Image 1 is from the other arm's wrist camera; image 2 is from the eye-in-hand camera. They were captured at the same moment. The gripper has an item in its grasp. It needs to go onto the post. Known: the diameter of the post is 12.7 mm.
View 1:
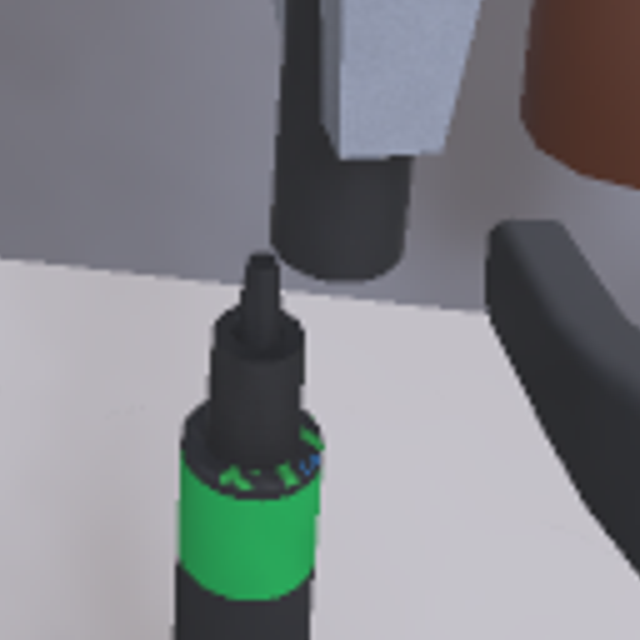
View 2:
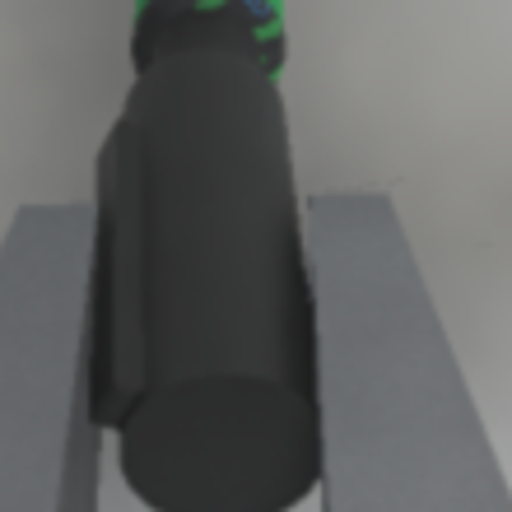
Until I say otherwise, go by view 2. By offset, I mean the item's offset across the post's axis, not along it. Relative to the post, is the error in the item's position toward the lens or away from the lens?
Toward the lens

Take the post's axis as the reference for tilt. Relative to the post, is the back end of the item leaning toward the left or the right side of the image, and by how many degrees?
Toward the right side, 3 degrees

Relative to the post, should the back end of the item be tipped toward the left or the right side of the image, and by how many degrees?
Toward the left side, 3 degrees
